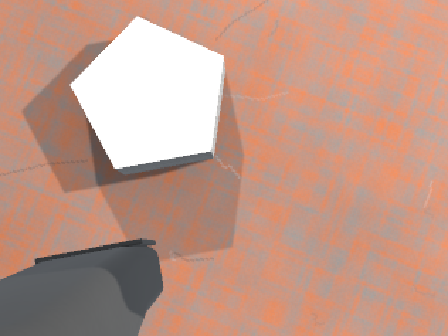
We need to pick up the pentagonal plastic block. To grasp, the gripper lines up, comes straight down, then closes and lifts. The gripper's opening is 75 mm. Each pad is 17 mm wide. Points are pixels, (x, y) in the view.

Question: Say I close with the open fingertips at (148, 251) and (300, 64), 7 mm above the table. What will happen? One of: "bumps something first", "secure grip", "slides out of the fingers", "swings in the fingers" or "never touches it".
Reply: slides out of the fingers
